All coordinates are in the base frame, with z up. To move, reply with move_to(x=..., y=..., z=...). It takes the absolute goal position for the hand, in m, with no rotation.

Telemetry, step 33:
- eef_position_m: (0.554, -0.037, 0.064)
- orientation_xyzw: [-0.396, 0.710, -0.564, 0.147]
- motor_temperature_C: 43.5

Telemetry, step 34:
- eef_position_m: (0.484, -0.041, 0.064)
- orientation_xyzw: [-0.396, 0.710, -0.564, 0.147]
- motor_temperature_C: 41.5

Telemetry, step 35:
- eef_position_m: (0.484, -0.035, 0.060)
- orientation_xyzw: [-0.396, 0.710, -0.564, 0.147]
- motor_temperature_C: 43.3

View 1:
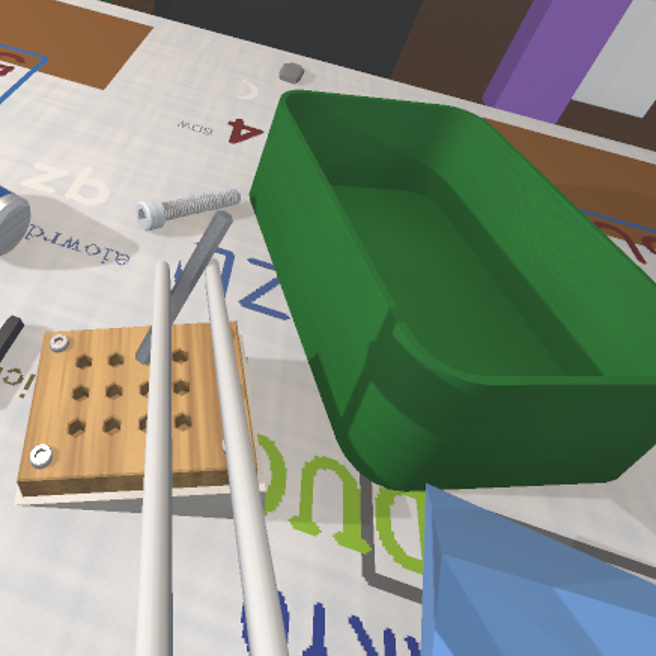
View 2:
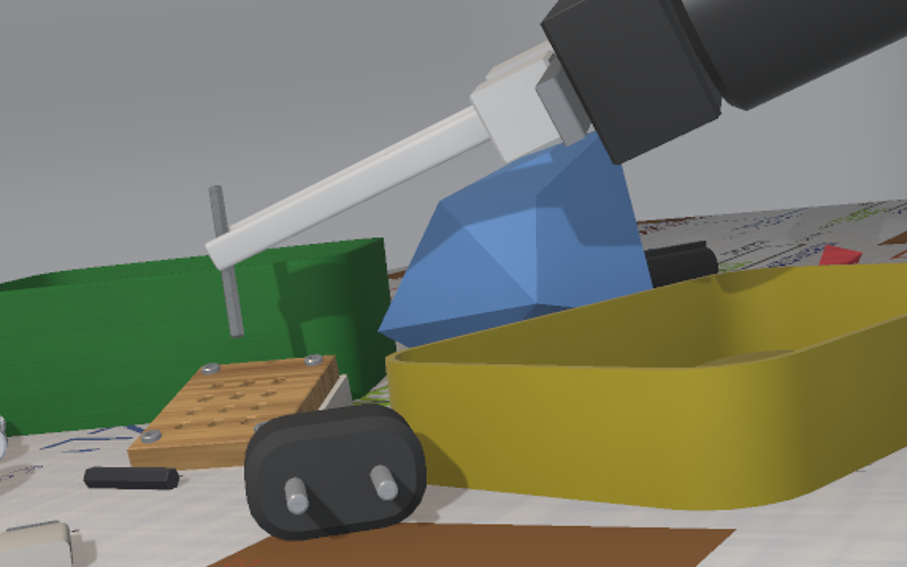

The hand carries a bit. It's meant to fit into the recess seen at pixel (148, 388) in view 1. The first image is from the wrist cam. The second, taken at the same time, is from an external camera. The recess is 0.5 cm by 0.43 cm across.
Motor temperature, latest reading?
43.3 C
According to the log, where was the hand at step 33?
(0.554, -0.037, 0.064)
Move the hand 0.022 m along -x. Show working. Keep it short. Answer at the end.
Now at (0.484, -0.035, 0.060)
Move by (-0.022, 0.000, 0.000)
x: 0.484 - 0.022 = 0.462
y: -0.035 + 0.000 = -0.035
z: 0.060 + 0.000 = 0.060
Answer: move_to(x=0.462, y=-0.035, z=0.060)
